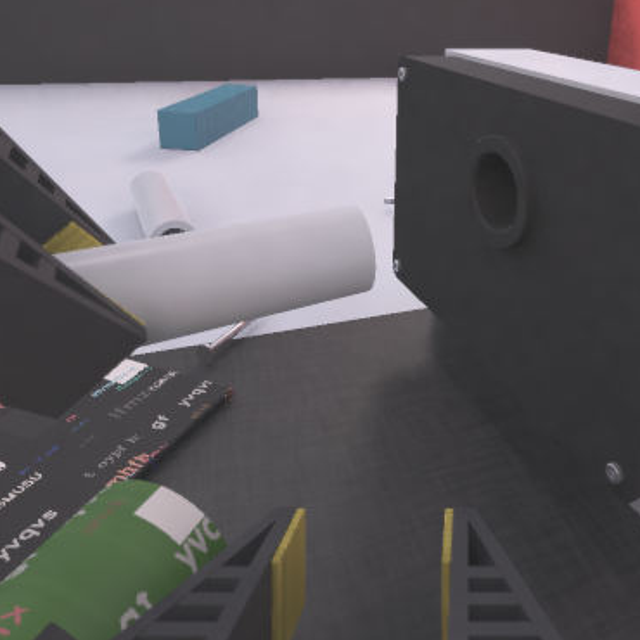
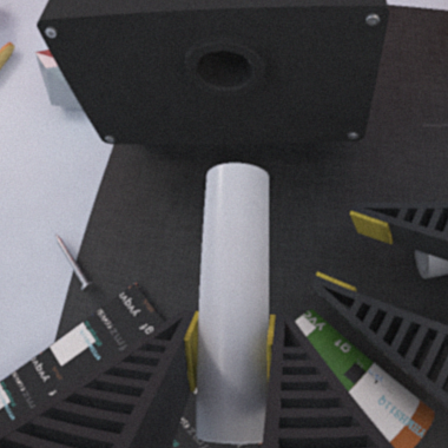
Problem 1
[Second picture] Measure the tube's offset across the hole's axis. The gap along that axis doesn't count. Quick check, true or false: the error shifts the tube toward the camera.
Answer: False
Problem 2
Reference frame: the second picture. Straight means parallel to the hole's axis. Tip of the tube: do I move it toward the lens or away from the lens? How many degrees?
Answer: Away from the lens, 2°
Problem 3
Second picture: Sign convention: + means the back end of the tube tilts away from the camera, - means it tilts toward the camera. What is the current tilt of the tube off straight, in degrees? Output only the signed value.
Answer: +2
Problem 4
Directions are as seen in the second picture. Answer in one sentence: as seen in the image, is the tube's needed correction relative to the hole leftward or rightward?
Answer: Its needed correction is leftward.
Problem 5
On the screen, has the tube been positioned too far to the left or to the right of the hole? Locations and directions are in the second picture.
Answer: It has been positioned too far to the right.
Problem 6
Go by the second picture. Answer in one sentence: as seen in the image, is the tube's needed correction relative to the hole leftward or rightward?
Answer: Its needed correction is leftward.
